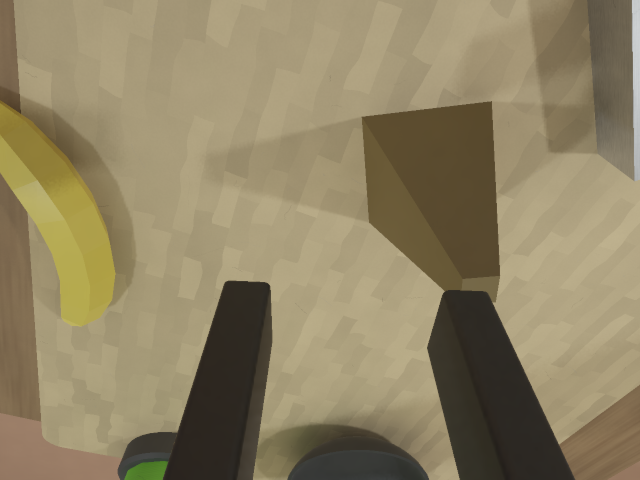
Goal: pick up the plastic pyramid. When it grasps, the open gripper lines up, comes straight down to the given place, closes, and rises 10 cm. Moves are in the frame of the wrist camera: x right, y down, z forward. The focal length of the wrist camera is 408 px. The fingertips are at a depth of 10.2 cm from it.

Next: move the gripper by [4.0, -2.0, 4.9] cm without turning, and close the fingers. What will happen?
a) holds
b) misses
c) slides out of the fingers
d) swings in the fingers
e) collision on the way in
a

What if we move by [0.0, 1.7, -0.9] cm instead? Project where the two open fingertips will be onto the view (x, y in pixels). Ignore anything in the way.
[268, 390] and [443, 397]

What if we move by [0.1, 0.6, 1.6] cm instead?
[282, 321] and [420, 326]

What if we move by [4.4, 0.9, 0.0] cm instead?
[450, 347] and [609, 353]

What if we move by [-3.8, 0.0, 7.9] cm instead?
[206, 279] and [296, 283]
